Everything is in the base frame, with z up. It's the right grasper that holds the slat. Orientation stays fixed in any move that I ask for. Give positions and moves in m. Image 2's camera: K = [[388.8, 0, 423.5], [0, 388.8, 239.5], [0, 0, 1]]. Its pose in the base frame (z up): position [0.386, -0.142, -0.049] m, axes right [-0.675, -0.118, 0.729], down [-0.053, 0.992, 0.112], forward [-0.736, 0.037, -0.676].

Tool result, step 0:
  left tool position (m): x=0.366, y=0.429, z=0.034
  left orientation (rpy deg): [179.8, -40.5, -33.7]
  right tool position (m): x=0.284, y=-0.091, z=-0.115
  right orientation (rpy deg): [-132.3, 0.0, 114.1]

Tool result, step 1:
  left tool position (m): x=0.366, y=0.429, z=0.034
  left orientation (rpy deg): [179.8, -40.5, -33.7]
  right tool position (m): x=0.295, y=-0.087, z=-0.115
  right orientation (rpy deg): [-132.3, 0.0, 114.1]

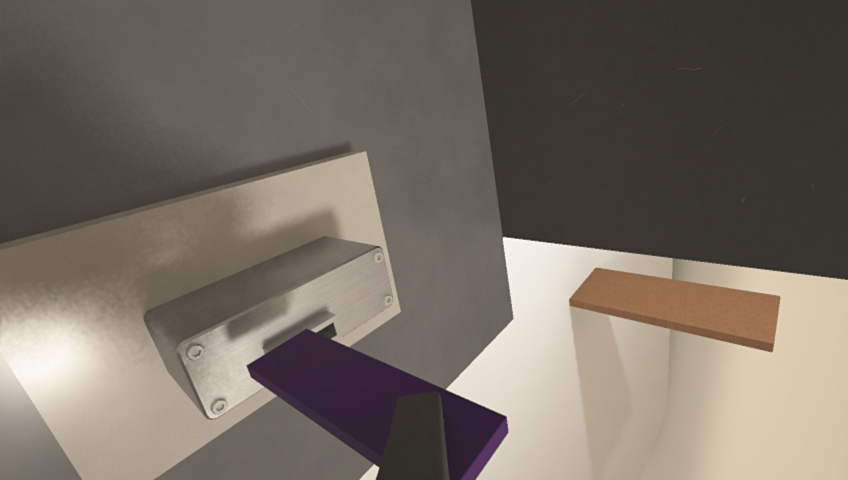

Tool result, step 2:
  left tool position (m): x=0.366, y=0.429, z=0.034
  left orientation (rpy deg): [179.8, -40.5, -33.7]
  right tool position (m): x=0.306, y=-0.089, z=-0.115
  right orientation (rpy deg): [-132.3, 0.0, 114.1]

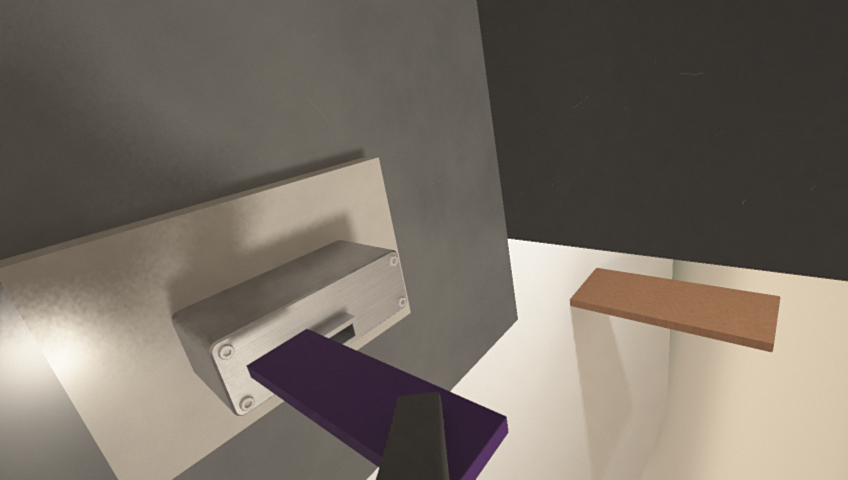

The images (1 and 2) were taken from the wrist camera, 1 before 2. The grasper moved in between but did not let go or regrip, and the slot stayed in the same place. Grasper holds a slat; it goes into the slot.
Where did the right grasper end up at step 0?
x=0.284, y=-0.091, z=-0.115
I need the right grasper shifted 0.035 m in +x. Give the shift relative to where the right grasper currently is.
x=0.035, y=0.000, z=0.000
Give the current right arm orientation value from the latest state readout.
[-132.3, 0.0, 114.1]
